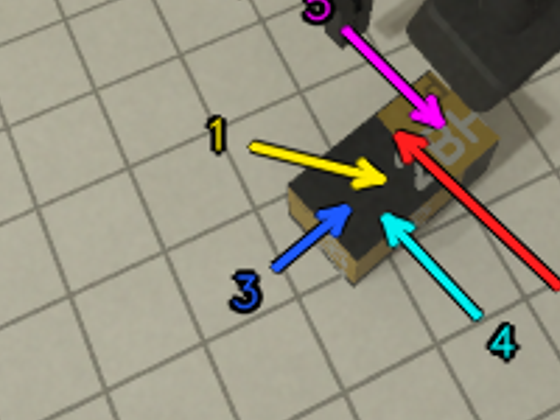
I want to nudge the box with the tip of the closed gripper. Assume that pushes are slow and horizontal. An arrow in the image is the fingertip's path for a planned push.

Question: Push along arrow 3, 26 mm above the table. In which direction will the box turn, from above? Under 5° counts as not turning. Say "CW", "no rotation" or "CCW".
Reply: no rotation
